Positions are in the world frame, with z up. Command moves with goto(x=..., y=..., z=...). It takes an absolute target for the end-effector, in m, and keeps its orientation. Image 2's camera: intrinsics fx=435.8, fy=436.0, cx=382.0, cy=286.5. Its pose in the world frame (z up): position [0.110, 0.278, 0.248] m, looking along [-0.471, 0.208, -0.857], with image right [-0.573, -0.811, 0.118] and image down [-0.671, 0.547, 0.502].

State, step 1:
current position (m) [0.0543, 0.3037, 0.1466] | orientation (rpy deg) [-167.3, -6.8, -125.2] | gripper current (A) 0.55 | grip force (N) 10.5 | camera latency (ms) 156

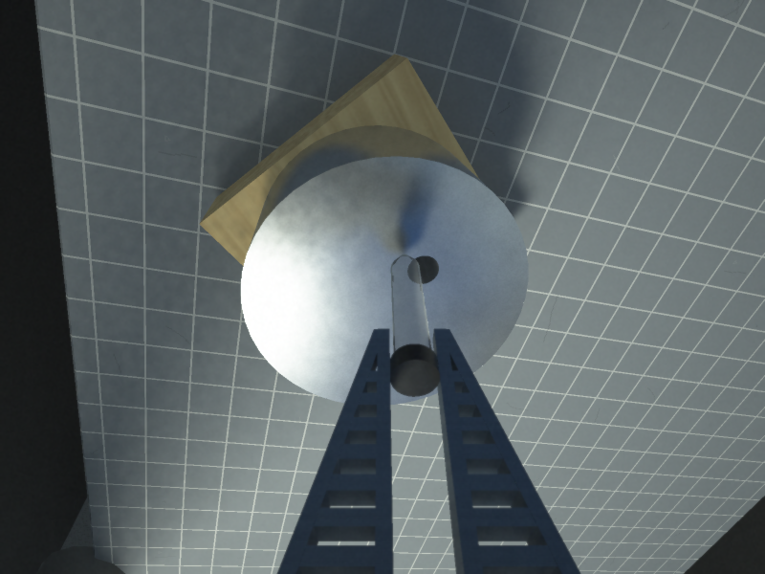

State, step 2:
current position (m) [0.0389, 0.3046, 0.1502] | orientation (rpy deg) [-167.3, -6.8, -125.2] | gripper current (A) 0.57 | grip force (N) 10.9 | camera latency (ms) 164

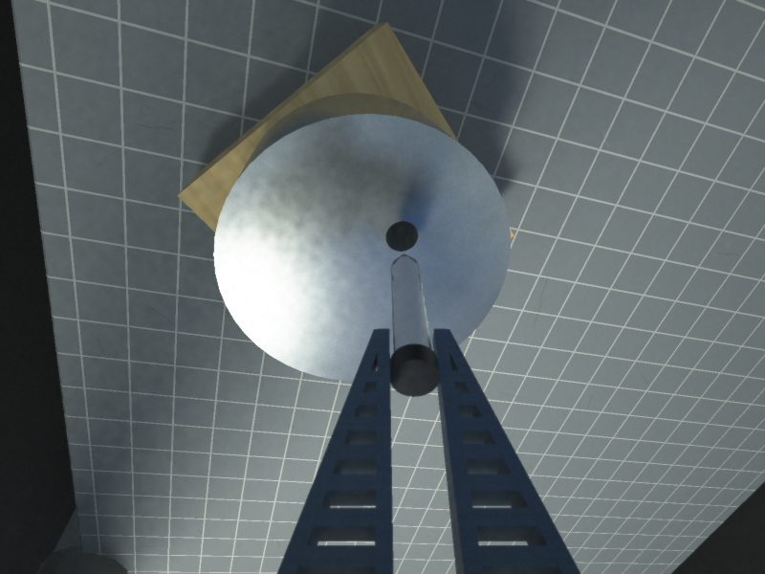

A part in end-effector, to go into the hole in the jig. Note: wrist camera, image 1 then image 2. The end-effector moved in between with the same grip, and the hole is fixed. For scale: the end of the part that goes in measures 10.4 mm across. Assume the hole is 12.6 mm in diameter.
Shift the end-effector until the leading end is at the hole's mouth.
goto(x=0.0433, y=0.3014, z=0.1439)

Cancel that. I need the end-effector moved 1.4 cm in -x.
goto(x=0.0249, y=0.3046, z=0.1502)
